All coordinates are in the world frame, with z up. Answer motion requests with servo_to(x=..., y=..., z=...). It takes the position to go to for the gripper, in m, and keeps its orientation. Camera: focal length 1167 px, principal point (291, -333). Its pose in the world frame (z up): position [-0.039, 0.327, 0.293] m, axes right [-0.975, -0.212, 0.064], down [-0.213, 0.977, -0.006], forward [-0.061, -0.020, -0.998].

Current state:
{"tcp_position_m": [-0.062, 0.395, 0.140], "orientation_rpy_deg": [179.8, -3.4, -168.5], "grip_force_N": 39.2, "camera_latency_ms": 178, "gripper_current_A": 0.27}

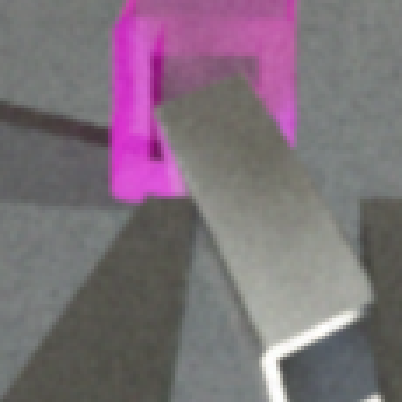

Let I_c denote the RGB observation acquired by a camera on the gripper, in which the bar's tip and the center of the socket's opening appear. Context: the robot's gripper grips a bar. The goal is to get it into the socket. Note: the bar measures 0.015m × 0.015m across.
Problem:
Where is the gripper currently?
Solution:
[-0.062, 0.395, 0.140]
